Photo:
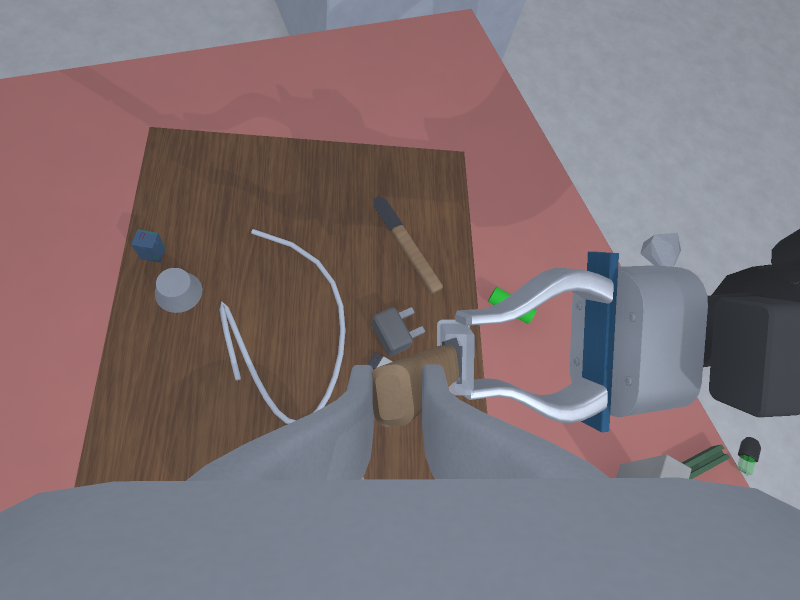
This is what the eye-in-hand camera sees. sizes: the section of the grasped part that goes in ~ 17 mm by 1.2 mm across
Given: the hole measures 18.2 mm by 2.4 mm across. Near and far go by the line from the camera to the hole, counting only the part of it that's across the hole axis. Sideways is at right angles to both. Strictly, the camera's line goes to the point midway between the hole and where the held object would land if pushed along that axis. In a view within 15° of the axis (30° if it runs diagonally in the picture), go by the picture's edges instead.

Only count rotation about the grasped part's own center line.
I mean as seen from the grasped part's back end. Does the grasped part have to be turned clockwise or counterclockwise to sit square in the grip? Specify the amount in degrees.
clockwise, 7°
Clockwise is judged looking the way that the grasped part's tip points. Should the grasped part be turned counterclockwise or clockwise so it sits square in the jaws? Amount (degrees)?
clockwise, 7°
